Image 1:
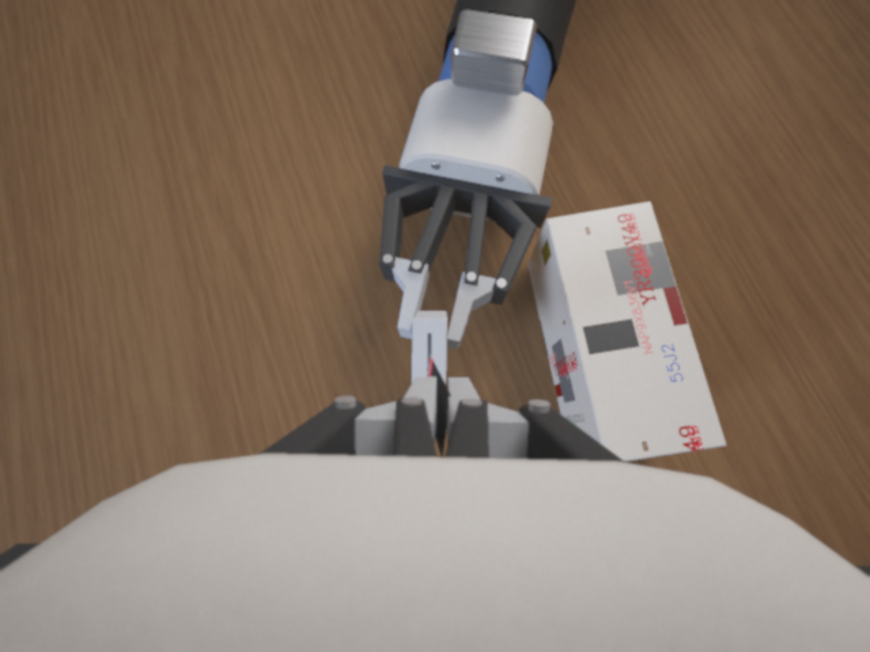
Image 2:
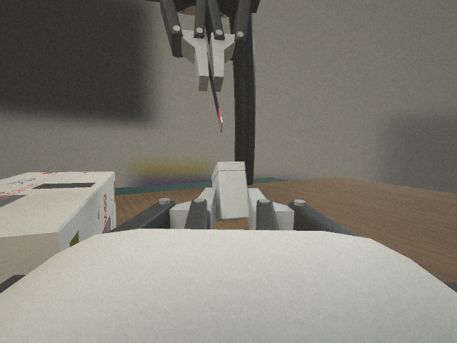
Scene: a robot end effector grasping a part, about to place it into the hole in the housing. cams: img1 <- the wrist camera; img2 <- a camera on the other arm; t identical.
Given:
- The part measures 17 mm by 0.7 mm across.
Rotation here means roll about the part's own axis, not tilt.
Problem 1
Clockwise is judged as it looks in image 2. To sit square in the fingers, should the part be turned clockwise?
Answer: yes
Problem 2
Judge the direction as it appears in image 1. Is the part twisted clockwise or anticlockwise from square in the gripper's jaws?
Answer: clockwise
